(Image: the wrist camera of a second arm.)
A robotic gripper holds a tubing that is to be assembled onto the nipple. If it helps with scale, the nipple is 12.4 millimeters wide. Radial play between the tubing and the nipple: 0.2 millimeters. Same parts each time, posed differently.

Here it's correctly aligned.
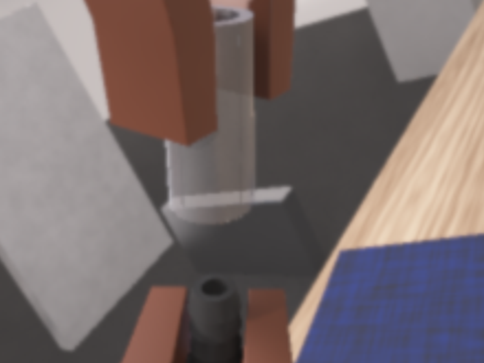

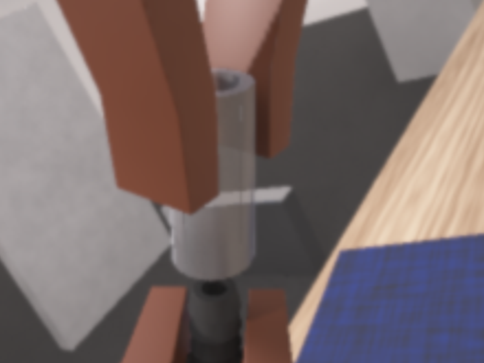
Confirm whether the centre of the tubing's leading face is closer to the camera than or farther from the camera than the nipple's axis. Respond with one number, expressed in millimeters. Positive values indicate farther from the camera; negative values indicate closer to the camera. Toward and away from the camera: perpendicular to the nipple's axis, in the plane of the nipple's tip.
0.0

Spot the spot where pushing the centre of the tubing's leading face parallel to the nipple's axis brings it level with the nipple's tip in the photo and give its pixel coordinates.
[214, 287]

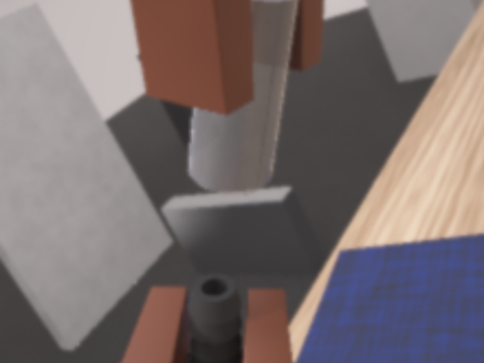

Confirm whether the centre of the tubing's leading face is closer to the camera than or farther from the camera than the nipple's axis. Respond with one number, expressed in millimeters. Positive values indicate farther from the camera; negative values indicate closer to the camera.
2.4

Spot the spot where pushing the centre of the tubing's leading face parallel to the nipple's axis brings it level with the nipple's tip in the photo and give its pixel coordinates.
[232, 279]

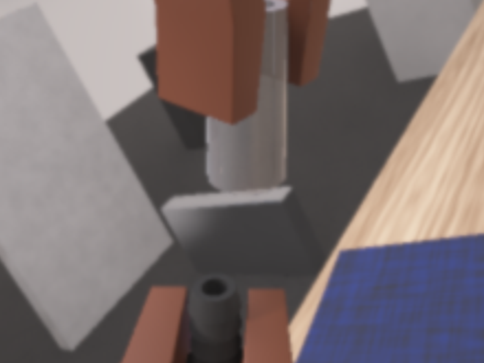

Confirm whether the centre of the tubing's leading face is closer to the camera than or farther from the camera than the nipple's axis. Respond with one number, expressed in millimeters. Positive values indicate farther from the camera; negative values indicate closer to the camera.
11.1

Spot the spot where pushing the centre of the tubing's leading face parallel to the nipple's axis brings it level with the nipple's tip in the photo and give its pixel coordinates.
[247, 256]

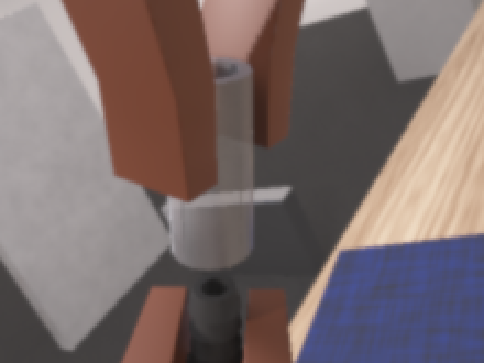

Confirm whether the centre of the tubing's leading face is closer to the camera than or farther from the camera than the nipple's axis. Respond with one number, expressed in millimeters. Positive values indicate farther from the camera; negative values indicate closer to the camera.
0.0

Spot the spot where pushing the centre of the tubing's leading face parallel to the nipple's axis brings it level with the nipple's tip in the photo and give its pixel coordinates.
[214, 287]

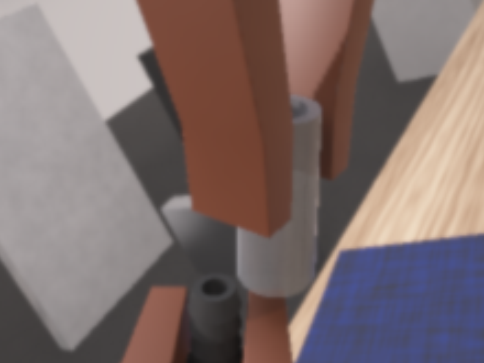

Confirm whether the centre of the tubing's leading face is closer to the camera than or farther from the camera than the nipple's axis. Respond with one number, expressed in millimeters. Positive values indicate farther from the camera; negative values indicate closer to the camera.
2.5

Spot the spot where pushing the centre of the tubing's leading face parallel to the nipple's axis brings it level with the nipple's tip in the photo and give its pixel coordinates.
[276, 278]

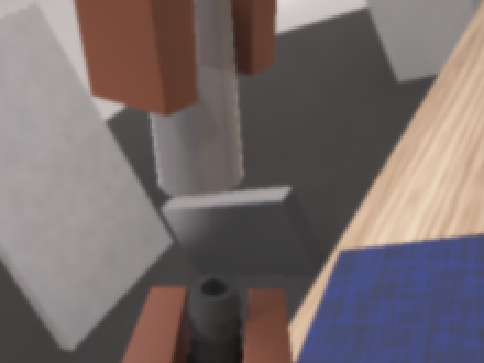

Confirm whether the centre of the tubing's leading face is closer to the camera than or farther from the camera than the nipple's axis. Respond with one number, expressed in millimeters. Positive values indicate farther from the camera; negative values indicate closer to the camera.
1.7

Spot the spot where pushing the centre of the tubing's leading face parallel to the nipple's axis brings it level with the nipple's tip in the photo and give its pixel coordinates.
[205, 283]

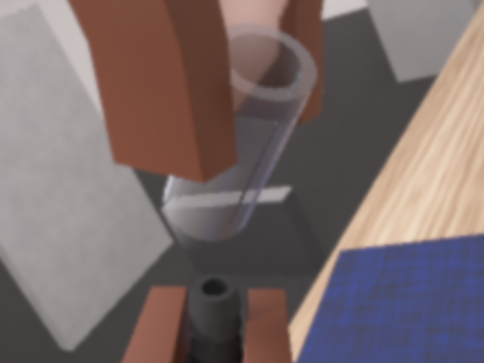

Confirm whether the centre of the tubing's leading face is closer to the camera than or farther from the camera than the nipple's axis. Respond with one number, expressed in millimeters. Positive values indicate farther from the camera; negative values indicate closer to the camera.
-4.4

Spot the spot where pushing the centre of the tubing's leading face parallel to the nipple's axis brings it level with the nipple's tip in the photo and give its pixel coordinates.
[210, 300]
